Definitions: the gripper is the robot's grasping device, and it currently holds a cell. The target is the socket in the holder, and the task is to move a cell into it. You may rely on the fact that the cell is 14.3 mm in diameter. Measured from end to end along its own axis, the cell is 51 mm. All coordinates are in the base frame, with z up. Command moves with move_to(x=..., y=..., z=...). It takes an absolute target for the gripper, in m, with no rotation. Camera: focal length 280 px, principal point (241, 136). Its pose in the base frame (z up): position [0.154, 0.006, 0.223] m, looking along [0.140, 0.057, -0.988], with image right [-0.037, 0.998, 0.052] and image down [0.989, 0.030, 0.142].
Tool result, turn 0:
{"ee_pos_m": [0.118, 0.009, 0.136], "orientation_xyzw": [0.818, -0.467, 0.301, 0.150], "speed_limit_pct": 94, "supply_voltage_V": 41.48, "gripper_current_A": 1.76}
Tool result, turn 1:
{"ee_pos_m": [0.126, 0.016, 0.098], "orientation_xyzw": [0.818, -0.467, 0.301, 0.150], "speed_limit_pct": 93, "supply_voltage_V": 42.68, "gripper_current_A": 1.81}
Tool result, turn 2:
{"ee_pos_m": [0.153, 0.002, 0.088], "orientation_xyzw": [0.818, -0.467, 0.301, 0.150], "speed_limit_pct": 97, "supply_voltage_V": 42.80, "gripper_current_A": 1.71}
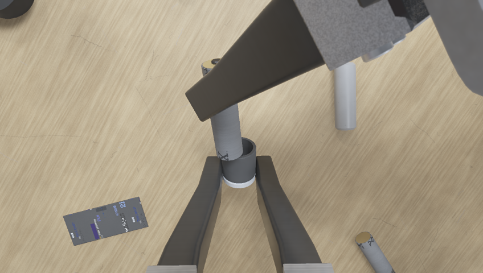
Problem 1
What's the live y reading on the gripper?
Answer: 0.002 m
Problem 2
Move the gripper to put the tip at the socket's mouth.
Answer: move_to(x=0.151, y=0.007, z=0.082)
